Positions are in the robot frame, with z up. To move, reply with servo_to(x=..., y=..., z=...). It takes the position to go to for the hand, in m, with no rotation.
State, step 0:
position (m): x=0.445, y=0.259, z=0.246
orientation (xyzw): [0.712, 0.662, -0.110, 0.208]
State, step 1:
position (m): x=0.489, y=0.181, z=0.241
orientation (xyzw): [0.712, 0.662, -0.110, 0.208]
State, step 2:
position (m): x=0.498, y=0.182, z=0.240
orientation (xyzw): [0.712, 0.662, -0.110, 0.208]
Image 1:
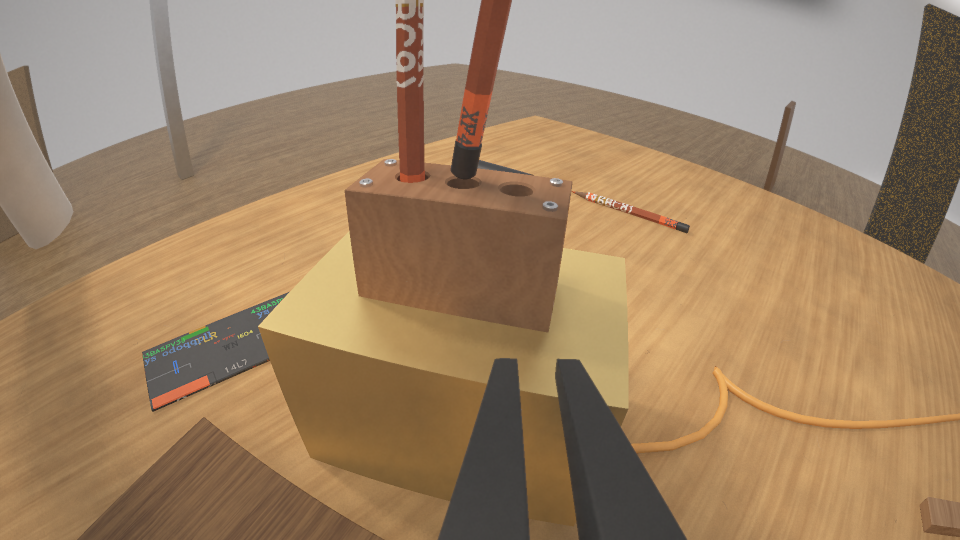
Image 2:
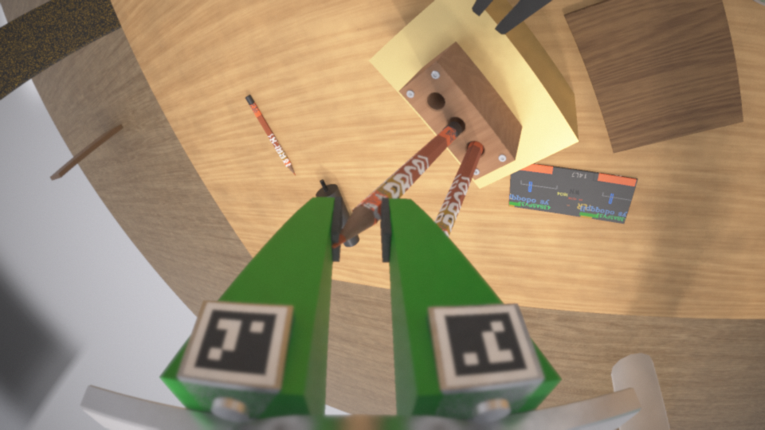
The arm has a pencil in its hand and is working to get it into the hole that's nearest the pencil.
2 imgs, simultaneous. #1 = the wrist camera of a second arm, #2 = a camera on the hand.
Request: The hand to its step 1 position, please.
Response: servo_to(x=0.489, y=0.181, z=0.241)

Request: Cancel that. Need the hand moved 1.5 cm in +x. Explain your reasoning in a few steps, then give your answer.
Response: Now at x=0.498, y=0.182, z=0.240
Move by x=0.015, y=0.000, z=0.000
x: 0.498 + 0.015 = 0.513
y: 0.182 + 0.000 = 0.182
z: 0.240 + 0.000 = 0.240
So: servo_to(x=0.513, y=0.182, z=0.240)
